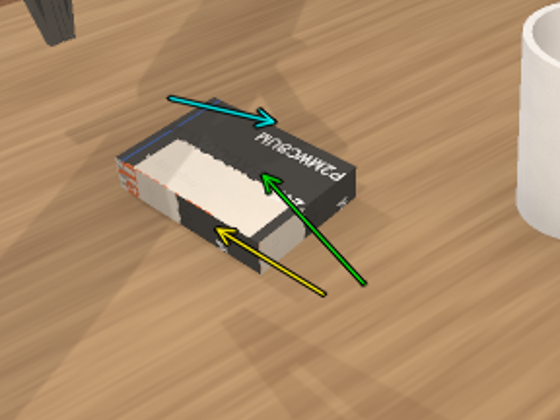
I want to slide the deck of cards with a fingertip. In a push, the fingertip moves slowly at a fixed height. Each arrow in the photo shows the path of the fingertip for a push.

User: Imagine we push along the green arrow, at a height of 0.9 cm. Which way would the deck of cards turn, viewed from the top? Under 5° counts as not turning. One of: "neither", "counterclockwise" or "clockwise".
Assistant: counterclockwise
